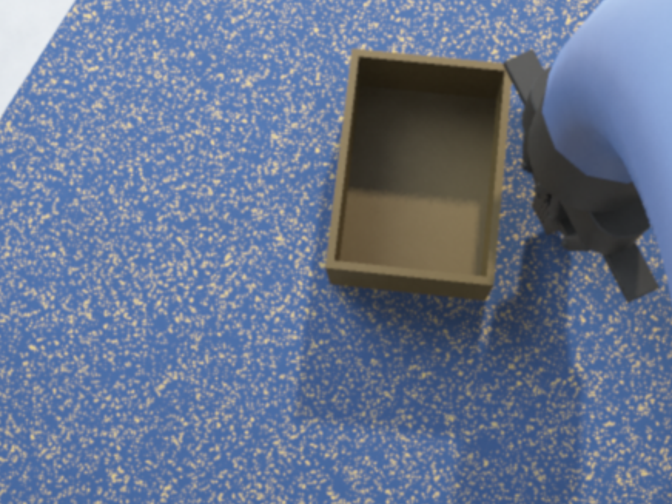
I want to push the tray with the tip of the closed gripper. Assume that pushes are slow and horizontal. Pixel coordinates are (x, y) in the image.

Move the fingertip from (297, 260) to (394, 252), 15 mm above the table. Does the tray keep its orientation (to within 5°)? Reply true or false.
false
